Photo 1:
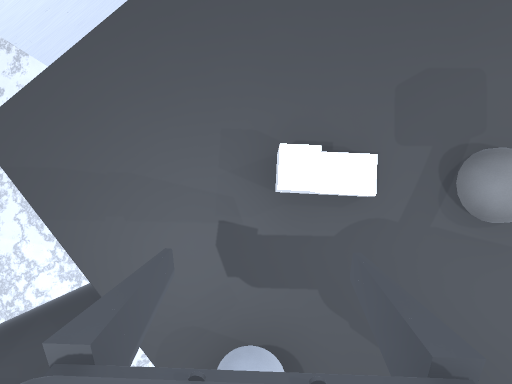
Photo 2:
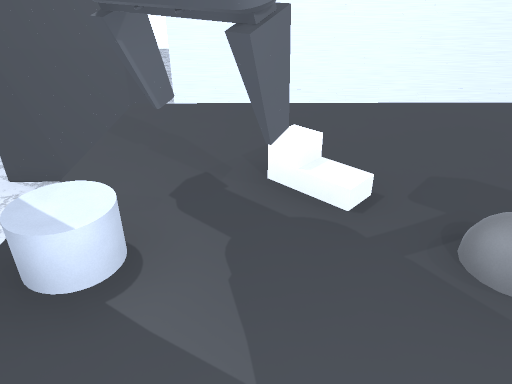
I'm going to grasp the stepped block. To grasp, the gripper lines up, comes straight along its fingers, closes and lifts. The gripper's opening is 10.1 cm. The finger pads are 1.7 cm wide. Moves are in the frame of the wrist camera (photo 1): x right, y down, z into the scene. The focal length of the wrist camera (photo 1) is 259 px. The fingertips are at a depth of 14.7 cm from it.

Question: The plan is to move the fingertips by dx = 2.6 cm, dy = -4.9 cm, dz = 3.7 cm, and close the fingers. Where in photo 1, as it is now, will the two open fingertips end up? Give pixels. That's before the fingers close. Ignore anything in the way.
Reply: (226, 178) and (369, 180)

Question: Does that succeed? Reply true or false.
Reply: true

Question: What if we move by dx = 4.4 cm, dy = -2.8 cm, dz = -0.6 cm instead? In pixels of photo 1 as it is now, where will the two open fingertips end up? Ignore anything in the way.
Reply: (249, 213) and (437, 217)

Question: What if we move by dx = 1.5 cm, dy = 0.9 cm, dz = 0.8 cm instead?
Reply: (201, 272) and (370, 276)

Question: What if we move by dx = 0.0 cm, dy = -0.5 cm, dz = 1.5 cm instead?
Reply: (180, 246) and (342, 249)

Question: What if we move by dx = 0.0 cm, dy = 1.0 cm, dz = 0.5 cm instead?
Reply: (176, 276) and (347, 280)
